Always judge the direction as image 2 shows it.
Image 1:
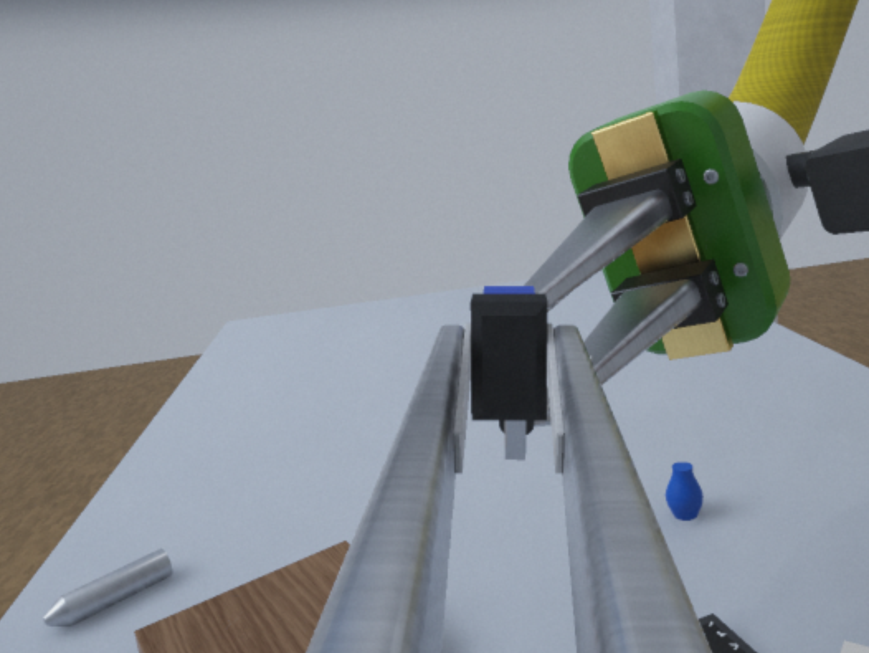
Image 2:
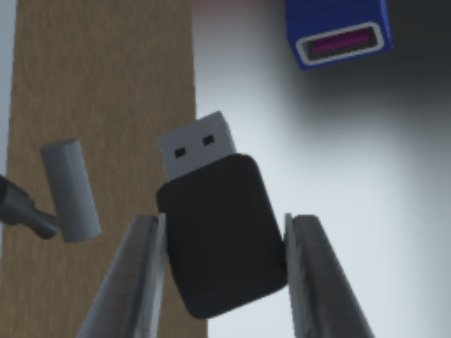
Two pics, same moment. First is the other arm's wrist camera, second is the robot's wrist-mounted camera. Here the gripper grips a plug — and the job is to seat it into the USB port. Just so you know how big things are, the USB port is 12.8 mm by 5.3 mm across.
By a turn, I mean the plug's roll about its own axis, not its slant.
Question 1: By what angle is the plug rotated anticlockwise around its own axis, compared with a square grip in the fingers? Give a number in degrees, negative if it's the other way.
22
